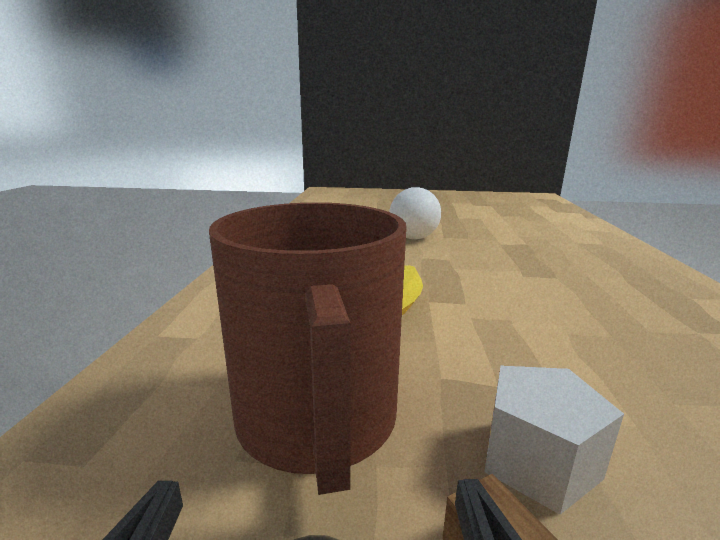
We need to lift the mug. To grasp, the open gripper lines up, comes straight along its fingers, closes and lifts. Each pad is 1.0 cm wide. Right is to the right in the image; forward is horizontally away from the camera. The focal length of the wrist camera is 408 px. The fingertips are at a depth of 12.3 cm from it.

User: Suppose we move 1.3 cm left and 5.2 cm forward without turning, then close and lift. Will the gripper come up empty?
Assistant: No
